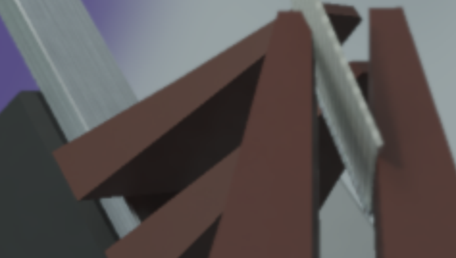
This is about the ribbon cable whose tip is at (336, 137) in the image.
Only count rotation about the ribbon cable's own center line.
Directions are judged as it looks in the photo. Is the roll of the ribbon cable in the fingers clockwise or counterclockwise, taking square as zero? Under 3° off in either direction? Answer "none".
Counterclockwise

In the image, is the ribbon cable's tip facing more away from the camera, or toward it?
Away

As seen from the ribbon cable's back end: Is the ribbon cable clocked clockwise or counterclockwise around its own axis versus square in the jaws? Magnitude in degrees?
Counterclockwise, 22°
